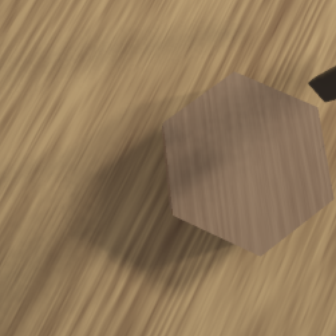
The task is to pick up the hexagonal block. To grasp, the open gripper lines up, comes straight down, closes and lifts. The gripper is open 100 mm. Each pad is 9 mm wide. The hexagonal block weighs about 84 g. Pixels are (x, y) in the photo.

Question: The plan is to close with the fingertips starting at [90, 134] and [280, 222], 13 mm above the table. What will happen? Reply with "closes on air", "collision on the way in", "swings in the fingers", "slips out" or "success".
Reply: collision on the way in
